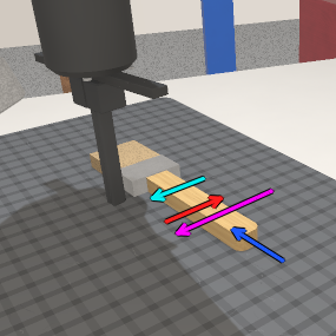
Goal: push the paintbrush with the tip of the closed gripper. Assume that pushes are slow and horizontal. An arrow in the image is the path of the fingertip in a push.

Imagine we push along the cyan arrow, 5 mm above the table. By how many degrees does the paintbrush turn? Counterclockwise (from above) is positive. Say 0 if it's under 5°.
-22
